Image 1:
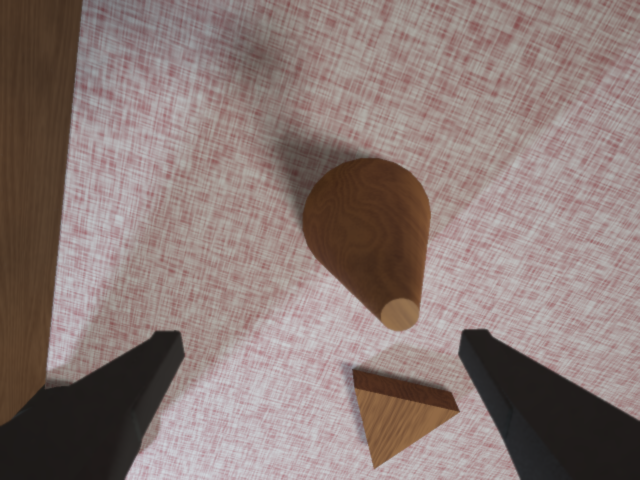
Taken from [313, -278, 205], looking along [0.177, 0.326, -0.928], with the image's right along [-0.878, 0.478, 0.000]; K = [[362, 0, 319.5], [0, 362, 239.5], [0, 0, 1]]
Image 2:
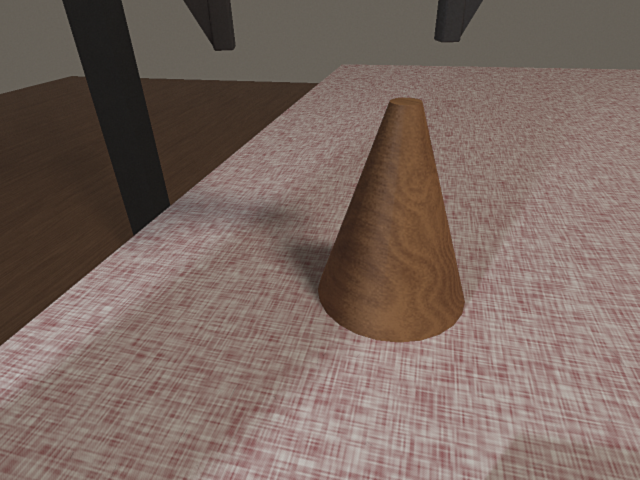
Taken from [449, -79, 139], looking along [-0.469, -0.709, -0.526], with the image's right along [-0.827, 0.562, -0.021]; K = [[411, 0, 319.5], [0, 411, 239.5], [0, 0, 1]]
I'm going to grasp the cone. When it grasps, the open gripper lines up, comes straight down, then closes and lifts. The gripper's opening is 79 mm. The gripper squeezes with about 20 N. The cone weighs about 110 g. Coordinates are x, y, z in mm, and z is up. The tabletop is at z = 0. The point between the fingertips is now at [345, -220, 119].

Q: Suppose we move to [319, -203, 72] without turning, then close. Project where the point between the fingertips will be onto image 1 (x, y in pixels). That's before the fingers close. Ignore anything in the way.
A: [395, 274]

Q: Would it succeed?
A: Yes

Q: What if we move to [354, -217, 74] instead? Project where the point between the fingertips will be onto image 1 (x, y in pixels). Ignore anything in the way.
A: [303, 287]

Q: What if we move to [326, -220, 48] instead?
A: [355, 228]

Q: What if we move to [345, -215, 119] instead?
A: [329, 355]

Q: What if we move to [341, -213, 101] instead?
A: [340, 320]
